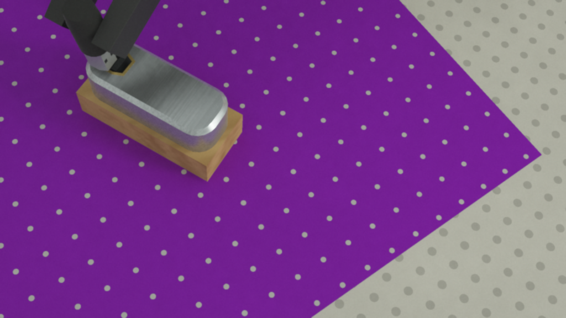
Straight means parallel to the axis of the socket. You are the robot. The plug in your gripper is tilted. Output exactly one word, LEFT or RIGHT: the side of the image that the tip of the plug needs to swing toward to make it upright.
LEFT
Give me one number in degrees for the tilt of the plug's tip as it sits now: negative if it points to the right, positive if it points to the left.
-6°
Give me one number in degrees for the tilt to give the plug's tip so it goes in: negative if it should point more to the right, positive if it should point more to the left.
+6°
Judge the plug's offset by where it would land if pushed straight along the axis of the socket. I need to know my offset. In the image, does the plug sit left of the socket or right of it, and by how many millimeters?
Left of it, 4.6 mm
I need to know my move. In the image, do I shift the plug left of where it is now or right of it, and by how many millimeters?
Right of it, 4.6 mm
